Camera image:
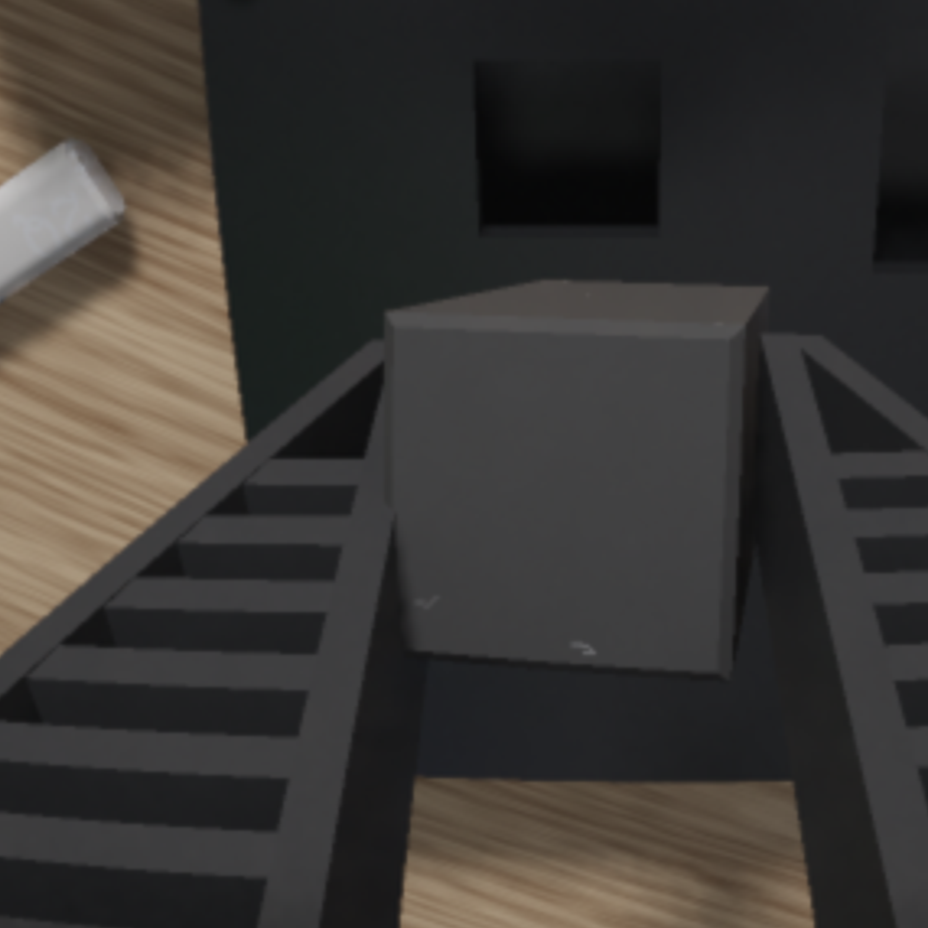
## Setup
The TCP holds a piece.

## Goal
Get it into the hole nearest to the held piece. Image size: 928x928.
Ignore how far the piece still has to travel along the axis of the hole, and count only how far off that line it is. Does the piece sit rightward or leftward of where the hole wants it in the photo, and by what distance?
Rightward, 10 mm
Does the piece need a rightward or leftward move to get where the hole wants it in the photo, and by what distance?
Leftward, 10 mm
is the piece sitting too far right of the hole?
yes
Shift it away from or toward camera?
Toward
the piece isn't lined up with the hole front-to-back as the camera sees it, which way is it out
back, away from the camera
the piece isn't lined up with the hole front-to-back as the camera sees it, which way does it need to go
forward, toward the camera
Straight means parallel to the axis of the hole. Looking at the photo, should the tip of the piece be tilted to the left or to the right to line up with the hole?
To the left.
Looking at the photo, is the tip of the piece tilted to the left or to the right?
To the right.
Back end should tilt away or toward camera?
away
